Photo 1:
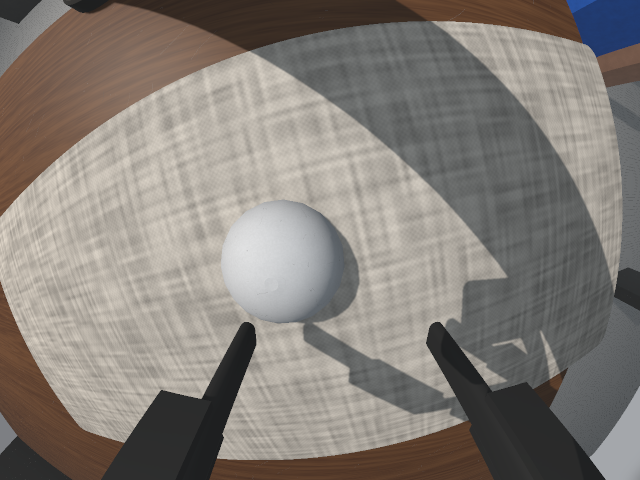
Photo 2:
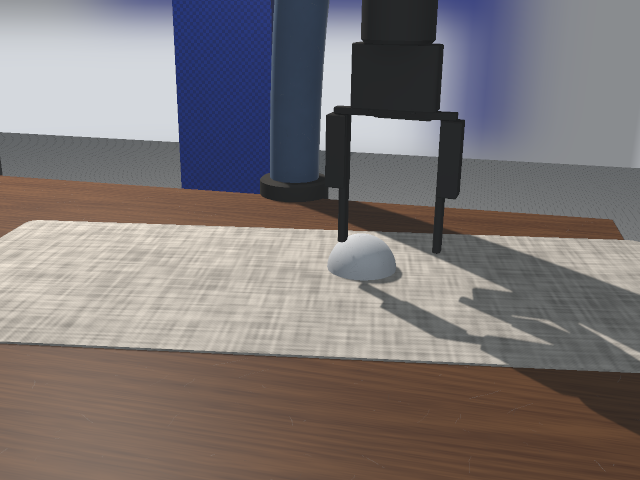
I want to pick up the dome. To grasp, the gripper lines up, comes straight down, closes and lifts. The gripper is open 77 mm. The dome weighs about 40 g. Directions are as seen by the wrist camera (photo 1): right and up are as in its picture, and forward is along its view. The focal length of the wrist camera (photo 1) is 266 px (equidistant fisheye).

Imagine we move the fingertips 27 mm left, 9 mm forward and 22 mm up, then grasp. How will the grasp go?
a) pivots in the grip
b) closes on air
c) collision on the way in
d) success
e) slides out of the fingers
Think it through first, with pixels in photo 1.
Open fingertips: [205, 282] and [368, 287]
Their height above the table: 20 mm
Way in: clear.
The fingers overlap it by 12 mm from their tips.
They meet a corner or a slope.
That's too steep for friction to hold.
Answer: e
